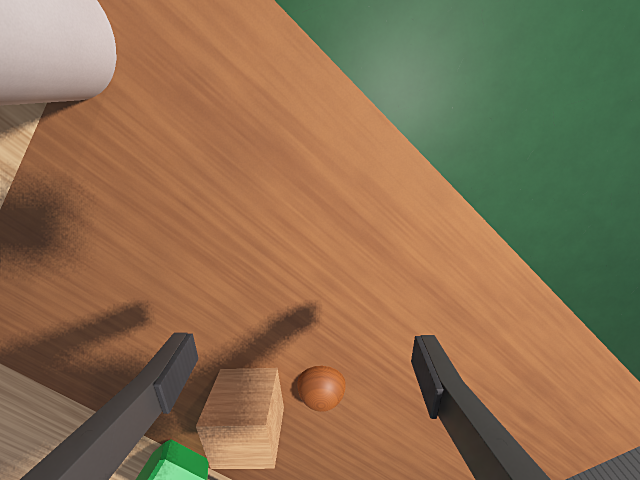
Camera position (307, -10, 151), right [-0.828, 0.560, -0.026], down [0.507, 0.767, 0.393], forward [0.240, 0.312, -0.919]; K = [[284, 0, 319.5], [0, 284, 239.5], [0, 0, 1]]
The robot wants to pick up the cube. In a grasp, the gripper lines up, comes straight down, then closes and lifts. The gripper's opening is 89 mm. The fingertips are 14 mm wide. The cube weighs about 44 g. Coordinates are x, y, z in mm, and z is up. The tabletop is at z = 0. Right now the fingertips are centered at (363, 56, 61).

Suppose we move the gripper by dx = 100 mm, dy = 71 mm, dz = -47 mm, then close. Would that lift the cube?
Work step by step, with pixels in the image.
Open fingertips: (191, 419) and (314, 421)
Their height above the table: 15 mm
Way in: clear.
The fingers overlap it by 27 mm from their tips.
Width at the pads: 41 mm
Once gripped, the pads press on it head-on.
Weight: about 44 g
Center of mass: (245, 415), 15 mm horizontally from the middle of where it's gripped
The pads can hold that.
Answer: Yes.
